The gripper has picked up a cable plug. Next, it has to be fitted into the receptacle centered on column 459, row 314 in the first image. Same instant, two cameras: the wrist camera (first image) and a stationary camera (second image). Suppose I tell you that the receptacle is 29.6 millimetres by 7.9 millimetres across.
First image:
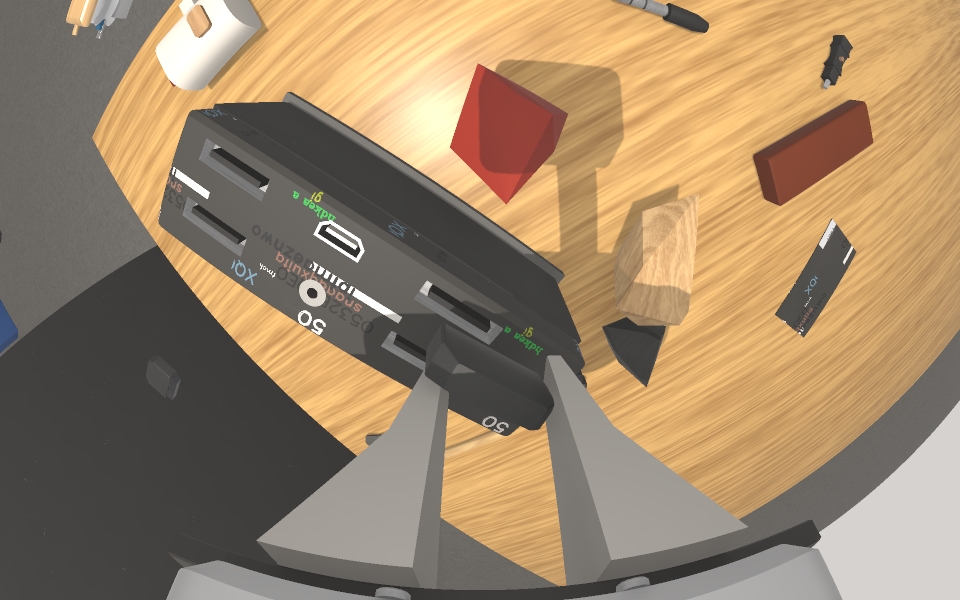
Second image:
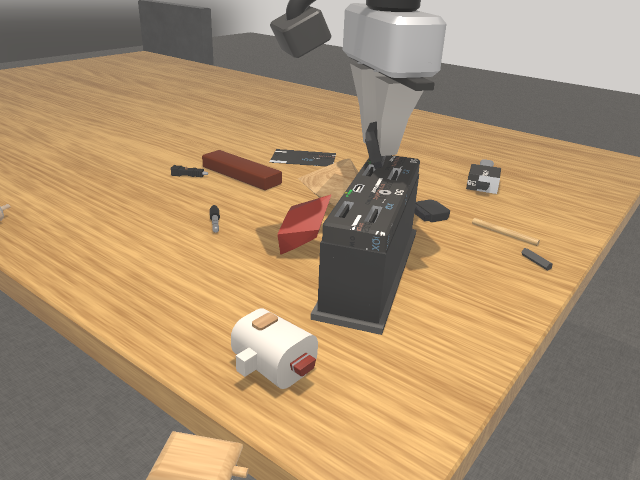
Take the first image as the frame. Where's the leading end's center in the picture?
(481, 355)
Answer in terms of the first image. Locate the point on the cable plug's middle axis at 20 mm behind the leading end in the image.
(489, 378)
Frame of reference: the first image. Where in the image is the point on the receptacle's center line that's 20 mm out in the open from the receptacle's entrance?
(455, 350)
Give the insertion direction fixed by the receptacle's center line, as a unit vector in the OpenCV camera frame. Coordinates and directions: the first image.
[0.00, -0.46, 0.89]
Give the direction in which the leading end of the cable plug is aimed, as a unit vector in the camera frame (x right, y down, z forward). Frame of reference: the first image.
[-0.11, -0.17, 0.98]
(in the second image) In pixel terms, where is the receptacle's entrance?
(369, 170)
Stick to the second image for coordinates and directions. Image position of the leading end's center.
(380, 161)
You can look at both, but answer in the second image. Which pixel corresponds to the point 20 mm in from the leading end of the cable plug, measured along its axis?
(375, 141)
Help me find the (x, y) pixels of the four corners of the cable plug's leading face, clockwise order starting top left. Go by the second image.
(378, 156), (386, 155), (382, 167), (374, 169)
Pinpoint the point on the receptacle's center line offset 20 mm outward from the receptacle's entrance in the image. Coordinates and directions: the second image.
(371, 148)
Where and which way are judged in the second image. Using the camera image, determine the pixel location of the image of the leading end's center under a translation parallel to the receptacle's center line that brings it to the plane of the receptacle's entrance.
(380, 166)
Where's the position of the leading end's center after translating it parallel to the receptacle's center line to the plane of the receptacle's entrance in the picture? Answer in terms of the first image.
(481, 348)
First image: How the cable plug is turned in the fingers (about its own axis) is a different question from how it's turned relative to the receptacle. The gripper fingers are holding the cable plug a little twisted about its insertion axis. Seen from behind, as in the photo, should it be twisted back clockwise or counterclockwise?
Counterclockwise
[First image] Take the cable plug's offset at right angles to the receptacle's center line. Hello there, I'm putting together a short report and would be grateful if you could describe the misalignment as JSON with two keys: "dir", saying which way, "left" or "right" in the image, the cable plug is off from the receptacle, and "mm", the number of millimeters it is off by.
{"dir": "right", "mm": 7.7}
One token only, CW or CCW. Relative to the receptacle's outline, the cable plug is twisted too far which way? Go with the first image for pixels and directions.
CCW
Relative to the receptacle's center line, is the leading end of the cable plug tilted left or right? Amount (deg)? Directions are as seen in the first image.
Left, 5°
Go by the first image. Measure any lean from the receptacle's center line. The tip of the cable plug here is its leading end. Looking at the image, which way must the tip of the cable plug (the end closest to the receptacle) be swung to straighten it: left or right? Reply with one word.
right
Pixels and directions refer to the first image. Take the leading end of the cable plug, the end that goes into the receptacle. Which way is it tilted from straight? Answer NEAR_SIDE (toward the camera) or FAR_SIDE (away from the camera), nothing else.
FAR_SIDE
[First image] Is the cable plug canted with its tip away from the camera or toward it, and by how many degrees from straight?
Tip away from the camera, 17°
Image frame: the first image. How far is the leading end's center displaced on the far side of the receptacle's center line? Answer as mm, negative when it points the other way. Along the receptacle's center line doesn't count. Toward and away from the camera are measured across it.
13.0
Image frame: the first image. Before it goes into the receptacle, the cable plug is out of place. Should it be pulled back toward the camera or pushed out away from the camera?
Pulled back
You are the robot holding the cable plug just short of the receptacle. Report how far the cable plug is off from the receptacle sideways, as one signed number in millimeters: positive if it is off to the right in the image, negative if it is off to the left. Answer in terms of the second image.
+9.0 mm
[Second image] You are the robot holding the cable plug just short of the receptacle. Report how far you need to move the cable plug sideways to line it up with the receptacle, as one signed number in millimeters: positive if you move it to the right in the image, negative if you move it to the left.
-9.0 mm
